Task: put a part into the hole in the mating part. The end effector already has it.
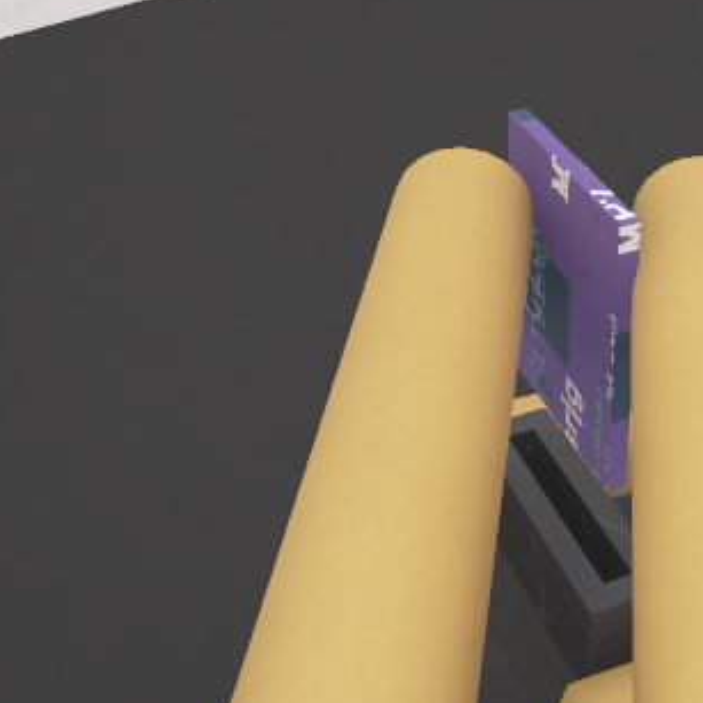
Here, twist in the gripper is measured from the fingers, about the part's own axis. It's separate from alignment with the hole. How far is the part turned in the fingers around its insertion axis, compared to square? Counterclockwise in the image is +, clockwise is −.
28°
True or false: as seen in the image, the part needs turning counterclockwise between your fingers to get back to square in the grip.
False
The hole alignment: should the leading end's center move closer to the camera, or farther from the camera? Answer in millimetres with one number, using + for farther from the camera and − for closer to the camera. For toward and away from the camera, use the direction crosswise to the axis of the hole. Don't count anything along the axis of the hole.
-0.5
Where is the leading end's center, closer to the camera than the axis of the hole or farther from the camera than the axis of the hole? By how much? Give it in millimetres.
farther, 0.5 mm
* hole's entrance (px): (566, 500)
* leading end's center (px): (565, 419)
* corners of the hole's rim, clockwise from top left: (507, 436), (533, 428), (632, 573), (604, 584)
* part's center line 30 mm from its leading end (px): (569, 179)
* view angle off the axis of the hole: 45 deg
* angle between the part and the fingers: 90 deg
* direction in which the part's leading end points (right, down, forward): [-0.03, 0.84, 0.54]
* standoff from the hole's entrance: 11.6 mm
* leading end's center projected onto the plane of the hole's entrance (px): (563, 497)
